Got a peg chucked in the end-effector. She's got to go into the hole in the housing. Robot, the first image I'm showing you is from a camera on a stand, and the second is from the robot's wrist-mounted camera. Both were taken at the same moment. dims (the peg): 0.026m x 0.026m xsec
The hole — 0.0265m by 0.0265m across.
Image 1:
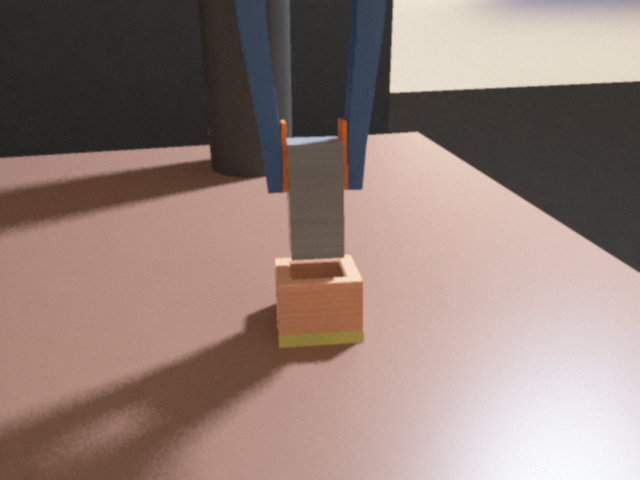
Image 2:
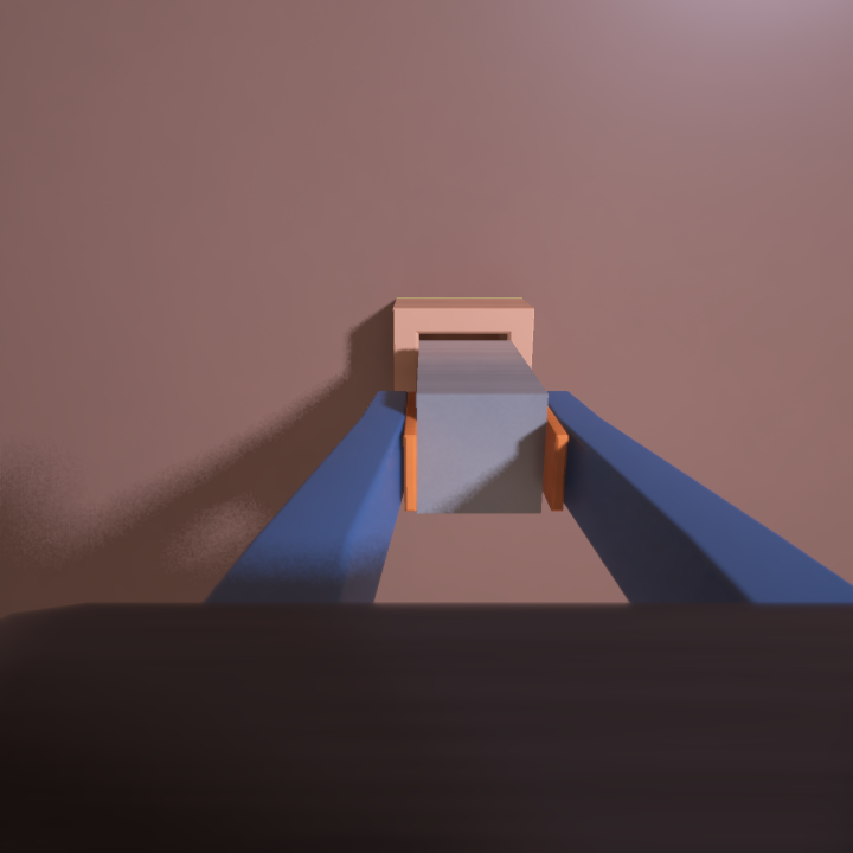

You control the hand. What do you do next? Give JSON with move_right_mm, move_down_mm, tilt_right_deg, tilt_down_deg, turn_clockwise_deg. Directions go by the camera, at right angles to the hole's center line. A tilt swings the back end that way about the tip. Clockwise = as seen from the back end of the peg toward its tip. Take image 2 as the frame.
{"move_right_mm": 0.0, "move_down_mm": 0.1, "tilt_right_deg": 0, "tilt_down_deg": 0, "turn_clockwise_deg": 0}
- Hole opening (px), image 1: (316, 269)
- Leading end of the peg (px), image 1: (315, 251)
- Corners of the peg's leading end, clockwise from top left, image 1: (288, 245), (337, 242), (344, 258), (291, 260)
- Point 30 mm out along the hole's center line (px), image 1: (314, 212)
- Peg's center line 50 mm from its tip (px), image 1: (313, 153)
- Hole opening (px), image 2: (462, 377)
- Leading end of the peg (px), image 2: (464, 385)
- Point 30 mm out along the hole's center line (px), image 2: (469, 405)
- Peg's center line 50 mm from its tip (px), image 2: (478, 445)
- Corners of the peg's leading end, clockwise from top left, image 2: (419, 340), (511, 340), (507, 427), (419, 427)
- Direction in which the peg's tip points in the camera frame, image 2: [0.00, -0.30, 0.95]
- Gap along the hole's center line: 9.5 mm
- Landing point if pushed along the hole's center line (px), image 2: (462, 377)
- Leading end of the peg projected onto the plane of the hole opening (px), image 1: (316, 268)
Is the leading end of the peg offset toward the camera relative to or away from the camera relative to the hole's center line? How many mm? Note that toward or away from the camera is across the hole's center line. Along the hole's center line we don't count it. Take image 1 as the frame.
Away, 0.1 mm
